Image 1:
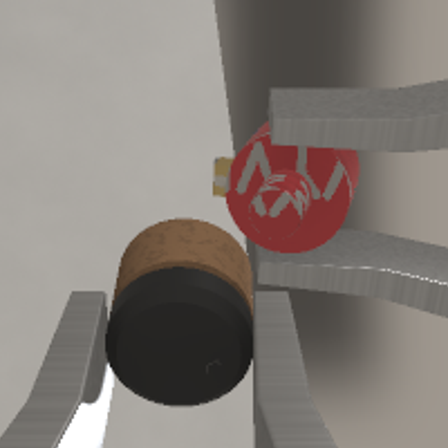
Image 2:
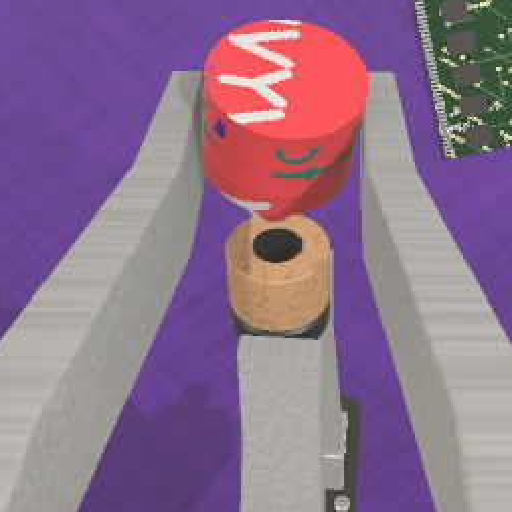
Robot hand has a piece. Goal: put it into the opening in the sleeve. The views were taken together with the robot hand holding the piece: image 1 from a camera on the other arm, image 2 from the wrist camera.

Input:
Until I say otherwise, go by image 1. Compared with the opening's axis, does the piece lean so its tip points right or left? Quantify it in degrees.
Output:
12° left
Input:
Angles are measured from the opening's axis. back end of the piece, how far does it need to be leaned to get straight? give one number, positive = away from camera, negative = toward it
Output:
-8°
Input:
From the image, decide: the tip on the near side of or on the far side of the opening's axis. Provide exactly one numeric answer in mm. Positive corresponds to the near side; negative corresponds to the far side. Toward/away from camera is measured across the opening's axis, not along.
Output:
-1.7
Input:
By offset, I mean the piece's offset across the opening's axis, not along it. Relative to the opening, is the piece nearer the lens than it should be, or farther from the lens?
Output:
Farther
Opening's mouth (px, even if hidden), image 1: (185, 276)
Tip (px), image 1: (275, 214)
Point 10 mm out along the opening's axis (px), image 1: (187, 248)
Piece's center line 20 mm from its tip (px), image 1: (291, 186)
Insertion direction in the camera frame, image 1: [0.00, 0.52, -0.85]
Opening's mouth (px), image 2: (277, 244)
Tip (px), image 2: (270, 199)
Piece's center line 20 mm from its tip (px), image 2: (280, 131)
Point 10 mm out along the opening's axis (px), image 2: (276, 210)
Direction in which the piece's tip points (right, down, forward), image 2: [-0.13, 0.68, 0.72]
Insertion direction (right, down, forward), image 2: [0.00, 0.83, 0.55]
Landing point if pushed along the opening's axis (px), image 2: (275, 301)
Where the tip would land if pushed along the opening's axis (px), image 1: (280, 285)
